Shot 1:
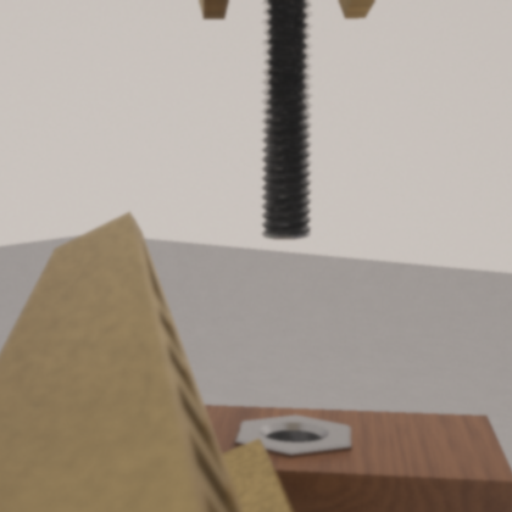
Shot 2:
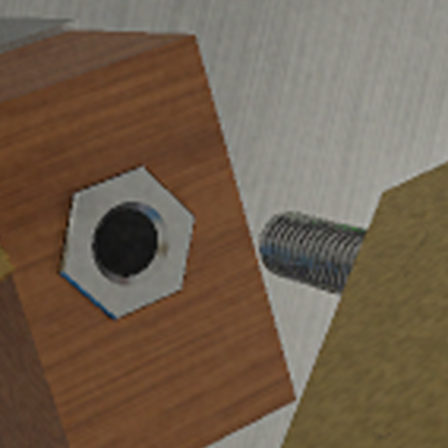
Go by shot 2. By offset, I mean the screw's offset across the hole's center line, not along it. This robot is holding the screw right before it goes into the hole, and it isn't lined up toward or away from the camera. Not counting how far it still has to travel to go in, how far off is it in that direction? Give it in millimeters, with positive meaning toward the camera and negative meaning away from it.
-3 mm
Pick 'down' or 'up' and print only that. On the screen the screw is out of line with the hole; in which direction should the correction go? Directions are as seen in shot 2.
down
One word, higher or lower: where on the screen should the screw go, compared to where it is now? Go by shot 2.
lower
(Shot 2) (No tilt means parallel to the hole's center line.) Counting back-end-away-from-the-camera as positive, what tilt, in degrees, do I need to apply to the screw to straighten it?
3.2 degrees
